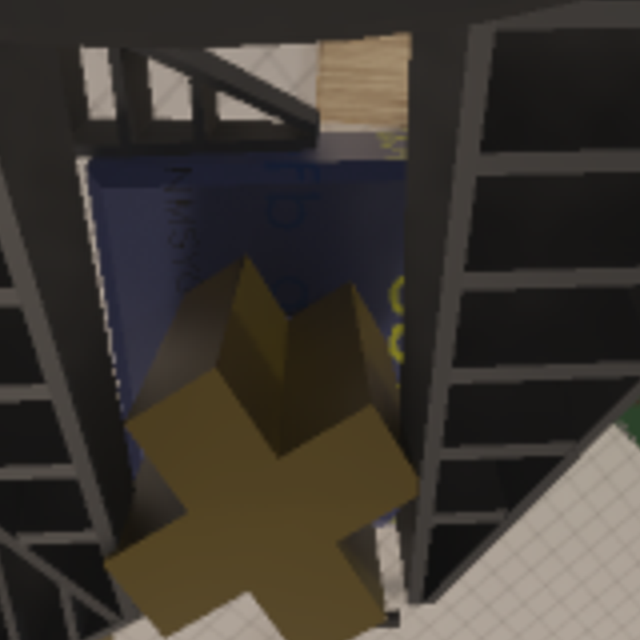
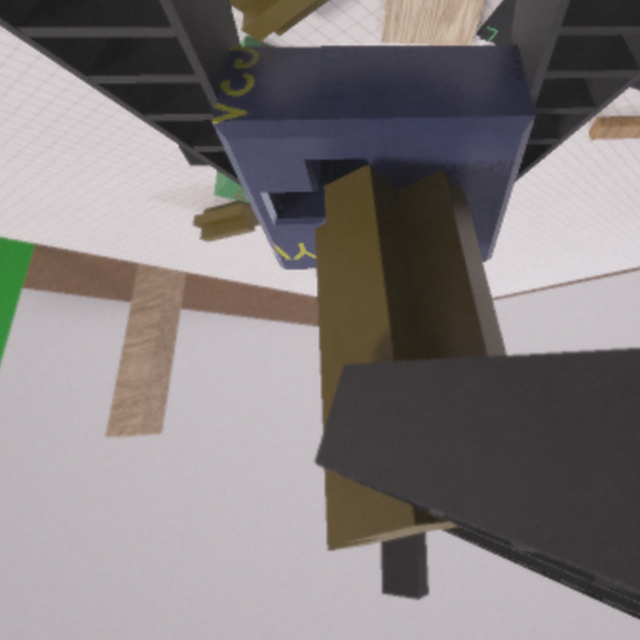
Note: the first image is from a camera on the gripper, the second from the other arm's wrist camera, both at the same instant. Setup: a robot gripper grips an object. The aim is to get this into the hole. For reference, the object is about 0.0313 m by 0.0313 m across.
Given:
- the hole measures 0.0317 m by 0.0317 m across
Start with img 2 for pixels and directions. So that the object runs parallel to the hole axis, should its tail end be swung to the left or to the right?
Left

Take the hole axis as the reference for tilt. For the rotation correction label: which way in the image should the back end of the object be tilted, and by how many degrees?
Left, 5.9°

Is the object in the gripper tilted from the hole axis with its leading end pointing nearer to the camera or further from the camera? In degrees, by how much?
Further, 2.2°

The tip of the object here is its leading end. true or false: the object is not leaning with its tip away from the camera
false

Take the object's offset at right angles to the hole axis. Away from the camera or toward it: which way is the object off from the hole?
toward

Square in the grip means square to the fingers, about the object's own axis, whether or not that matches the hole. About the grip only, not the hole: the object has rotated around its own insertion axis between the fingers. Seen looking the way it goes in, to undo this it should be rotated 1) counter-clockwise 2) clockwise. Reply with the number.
2

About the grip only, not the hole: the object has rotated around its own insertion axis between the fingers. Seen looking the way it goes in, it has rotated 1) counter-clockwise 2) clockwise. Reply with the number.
1

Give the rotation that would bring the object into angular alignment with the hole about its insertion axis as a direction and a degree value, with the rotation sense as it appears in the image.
clockwise 29.9 deg

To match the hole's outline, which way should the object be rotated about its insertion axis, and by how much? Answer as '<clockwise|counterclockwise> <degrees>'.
clockwise 29.9

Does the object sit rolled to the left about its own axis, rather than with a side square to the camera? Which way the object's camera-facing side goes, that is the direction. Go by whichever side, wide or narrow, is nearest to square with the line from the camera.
Yes
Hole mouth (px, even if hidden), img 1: x=290, y=420
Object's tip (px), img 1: x=277, y=368
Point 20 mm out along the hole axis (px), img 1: x=293, y=481
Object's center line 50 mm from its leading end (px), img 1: x=265, y=501
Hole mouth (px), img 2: x=347, y=207
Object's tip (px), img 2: x=389, y=210
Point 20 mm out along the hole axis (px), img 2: x=343, y=294
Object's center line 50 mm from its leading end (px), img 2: x=428, y=476
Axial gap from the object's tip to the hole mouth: 2 mm
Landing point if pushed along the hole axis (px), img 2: x=389, y=202
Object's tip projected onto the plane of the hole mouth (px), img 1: x=277, y=363
